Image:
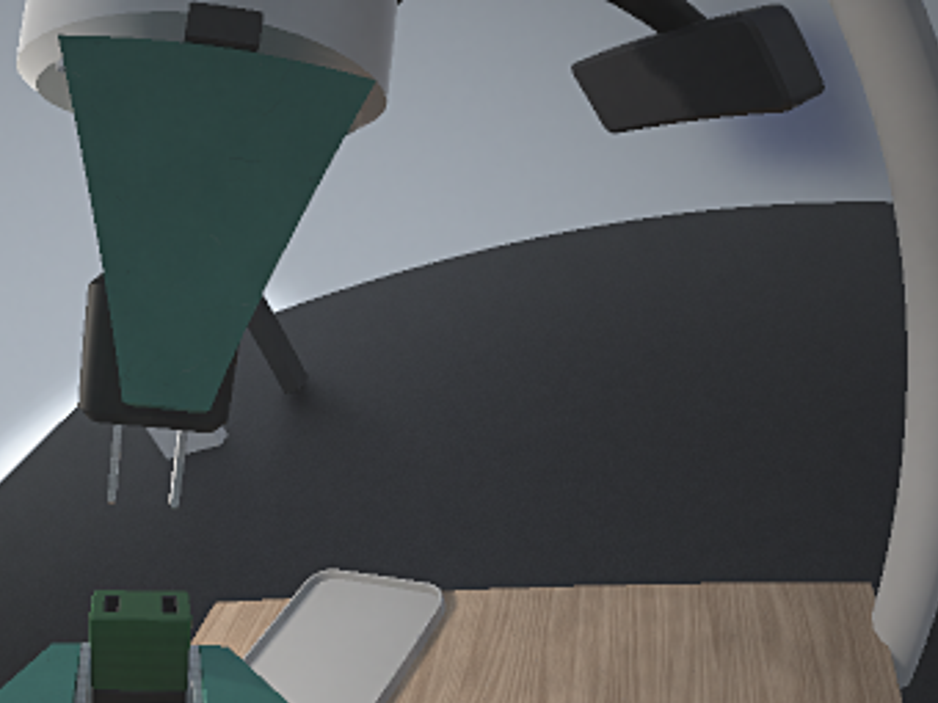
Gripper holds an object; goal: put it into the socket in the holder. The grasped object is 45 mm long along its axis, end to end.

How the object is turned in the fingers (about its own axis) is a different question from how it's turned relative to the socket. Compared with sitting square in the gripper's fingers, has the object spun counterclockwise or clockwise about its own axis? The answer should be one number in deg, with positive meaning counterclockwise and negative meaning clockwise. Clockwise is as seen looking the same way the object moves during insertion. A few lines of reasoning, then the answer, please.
Across its leading end, its midline runs from [108, 498] to [177, 504]
Square in the fingers, that would run from [108, 498] to [177, 504]
So it's rolled about 0°
Answer: 0
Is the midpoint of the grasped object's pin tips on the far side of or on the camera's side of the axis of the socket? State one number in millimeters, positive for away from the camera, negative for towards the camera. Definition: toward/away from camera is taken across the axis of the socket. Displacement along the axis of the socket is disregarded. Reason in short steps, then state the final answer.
Leading end at [142, 501], socket at [140, 603]
Gap along the axis ≈ 23.4 mm
Pushed straight in, it lands at [140, 602]
Its miss has a component of 1.1 px away from the camera
Scale that way ≈ 2.09 px/mm
Offset = 1.1 / 2.09 = 0.5 mm
Answer: 0.5
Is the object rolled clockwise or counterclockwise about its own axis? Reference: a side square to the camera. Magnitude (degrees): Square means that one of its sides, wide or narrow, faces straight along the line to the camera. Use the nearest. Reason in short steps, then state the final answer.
Across its leading end, its midline runs from [108, 498] to [177, 504]
Square to the camera, that would run from [108, 497] to [177, 505]
So it's rolled about 2° counterclockwise
Answer: 2° counterclockwise
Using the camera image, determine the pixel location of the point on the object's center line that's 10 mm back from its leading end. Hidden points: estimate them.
[147, 454]
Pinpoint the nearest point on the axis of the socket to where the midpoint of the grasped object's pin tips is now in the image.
[142, 502]
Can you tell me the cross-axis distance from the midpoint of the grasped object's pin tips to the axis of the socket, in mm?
0.5
